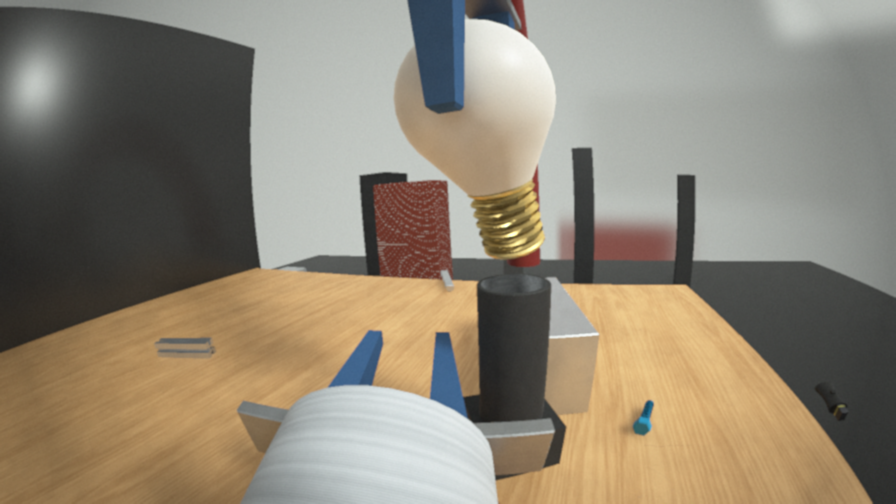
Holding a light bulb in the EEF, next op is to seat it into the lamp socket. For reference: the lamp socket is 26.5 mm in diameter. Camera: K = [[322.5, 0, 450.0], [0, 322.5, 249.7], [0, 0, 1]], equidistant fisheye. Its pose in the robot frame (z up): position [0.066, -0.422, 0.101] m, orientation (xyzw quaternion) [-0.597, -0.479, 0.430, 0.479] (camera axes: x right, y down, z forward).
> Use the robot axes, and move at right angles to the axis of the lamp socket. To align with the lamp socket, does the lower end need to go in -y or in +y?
-y
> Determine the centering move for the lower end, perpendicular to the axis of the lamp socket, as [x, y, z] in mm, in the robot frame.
[4.2, -2.2, 0.0]
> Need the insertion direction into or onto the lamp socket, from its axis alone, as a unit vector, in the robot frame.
[0.00, 0.00, -1.00]
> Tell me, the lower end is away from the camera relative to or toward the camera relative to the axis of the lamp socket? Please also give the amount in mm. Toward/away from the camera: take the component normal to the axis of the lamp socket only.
away, 4.7 mm
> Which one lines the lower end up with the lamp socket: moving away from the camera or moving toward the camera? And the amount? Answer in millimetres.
toward, 4.7 mm
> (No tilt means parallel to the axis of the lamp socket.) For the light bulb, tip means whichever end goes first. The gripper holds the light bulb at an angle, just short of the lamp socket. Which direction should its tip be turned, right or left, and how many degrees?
Left, 11 degrees
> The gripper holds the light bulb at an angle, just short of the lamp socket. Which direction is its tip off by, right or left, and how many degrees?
Right, 11 degrees
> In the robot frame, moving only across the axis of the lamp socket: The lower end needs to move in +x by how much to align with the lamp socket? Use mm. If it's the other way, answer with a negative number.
4.2
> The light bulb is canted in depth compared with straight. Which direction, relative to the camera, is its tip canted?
Away from the camera
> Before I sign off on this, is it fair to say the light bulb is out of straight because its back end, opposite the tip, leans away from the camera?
No
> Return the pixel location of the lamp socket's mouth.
[513, 282]
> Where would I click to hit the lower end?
[514, 244]
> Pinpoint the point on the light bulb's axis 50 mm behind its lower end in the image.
[481, 121]
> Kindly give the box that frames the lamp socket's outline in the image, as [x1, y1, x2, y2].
[481, 274, 546, 293]
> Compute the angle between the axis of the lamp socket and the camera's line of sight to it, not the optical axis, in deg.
74°
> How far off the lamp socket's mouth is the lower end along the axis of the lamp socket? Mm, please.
14.6 mm
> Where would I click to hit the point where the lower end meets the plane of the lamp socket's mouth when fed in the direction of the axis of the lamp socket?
[515, 279]
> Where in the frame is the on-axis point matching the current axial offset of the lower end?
[513, 246]
